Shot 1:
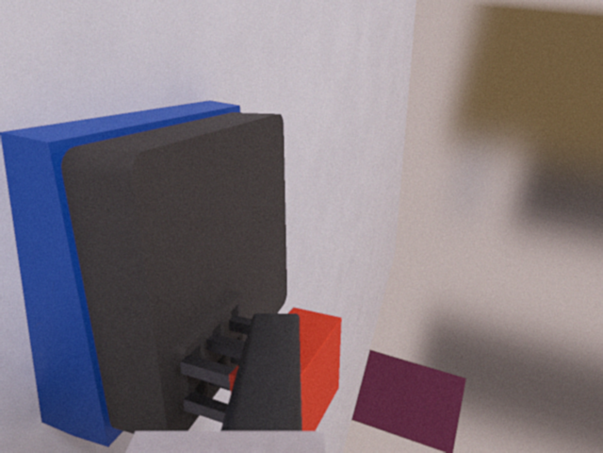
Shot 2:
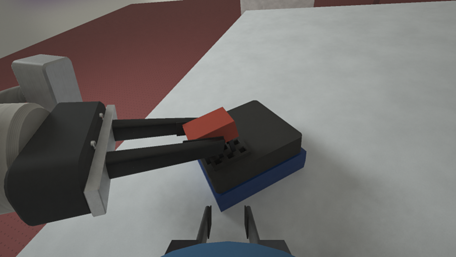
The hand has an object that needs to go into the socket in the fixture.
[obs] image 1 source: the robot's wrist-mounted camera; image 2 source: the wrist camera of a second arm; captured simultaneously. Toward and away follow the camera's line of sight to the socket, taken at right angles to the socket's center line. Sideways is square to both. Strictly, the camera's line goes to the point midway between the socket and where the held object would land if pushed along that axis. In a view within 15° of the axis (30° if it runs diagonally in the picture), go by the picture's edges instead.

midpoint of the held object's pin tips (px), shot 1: (211, 359)
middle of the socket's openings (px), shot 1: (220, 350)
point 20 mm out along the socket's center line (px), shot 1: (278, 363)
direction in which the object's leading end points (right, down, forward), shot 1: [-0.92, -0.13, 0.38]
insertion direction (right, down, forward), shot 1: [-0.94, -0.11, 0.31]
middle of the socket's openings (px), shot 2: (227, 151)
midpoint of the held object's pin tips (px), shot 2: (219, 152)
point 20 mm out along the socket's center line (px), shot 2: (223, 134)
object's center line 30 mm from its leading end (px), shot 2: (208, 127)
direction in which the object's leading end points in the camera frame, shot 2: [0.24, 0.74, 0.63]
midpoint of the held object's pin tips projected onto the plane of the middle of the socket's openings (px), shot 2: (219, 153)
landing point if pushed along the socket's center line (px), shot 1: (207, 358)
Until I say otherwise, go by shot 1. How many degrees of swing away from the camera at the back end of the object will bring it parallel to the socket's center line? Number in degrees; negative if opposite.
3
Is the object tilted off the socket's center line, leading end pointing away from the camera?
yes
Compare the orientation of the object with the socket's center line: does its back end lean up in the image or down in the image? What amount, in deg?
down, 3°
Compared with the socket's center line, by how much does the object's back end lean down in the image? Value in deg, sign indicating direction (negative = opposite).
3
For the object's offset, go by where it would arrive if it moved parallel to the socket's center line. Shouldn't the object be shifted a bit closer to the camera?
No
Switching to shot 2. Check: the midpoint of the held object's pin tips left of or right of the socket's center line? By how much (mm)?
left, 7.4 mm
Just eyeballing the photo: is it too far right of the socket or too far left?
It's too far left.
